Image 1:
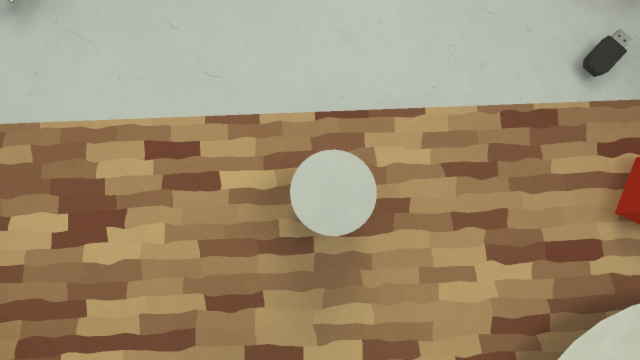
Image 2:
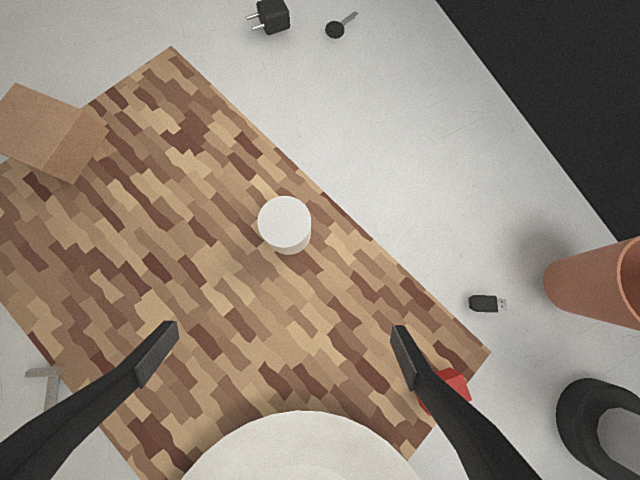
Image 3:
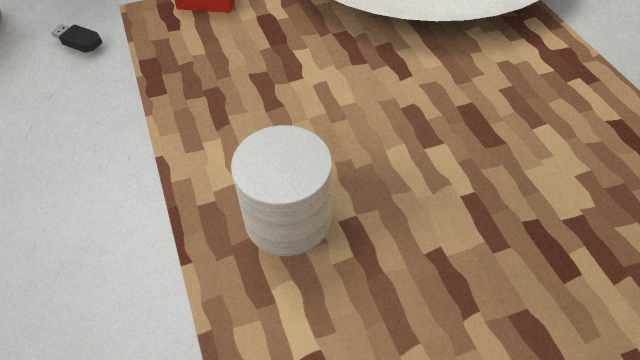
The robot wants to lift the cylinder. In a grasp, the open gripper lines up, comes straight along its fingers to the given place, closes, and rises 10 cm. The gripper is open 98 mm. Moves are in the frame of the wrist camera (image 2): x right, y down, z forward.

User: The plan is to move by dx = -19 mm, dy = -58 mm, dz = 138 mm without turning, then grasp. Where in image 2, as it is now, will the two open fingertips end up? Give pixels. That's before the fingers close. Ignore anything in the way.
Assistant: [239, 223] and [334, 226]

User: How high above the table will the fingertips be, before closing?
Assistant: 36 mm

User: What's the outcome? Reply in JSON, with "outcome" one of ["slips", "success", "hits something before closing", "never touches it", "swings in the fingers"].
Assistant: {"outcome": "success"}

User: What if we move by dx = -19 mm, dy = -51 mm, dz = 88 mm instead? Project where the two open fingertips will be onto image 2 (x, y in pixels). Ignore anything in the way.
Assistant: [218, 227] and [337, 231]

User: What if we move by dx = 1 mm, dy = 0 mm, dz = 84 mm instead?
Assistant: [241, 290] and [362, 293]

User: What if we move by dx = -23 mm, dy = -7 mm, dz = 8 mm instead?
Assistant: [141, 309] and [339, 313]

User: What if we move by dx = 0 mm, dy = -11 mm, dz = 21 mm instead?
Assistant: [200, 294] and [379, 298]
